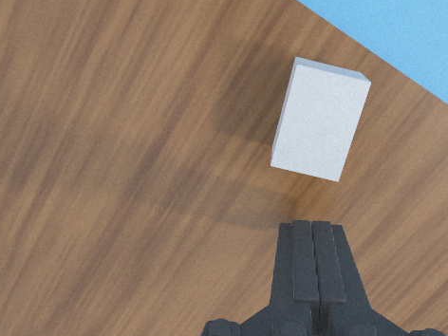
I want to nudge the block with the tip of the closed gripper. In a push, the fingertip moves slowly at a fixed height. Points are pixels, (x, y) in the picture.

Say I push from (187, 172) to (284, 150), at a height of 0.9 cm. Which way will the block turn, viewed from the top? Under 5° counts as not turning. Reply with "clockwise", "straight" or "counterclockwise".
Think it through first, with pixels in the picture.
In the picture, it goes mostly right.
The center of mass is at (316, 117).
The push's line passes below the center of mass.
Pushing right, below the center of mass, turns it counterclockwise.
Answer: counterclockwise
